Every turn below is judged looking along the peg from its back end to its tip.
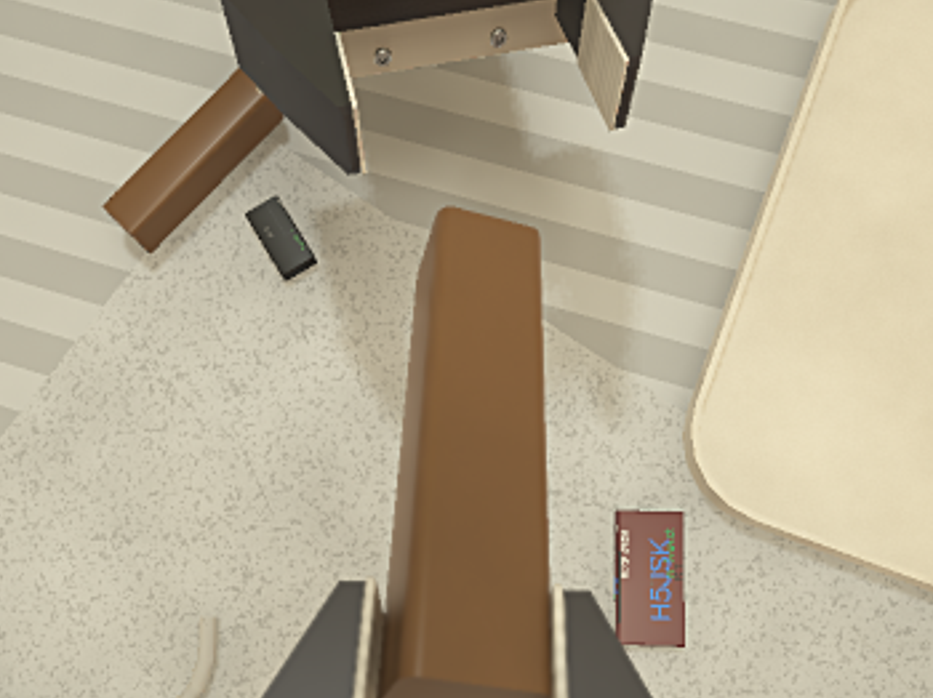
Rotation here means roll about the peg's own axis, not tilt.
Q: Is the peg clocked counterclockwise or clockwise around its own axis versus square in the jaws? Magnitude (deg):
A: clockwise, 16 degrees
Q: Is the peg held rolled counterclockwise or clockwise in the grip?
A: clockwise
